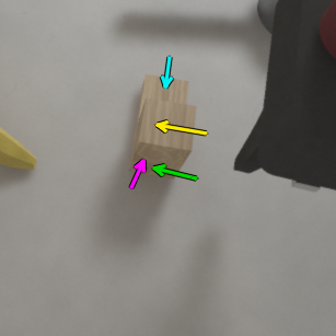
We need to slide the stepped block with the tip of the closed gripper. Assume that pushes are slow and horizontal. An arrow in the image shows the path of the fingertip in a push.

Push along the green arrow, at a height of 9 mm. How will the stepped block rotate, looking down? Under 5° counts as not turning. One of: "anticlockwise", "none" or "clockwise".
clockwise
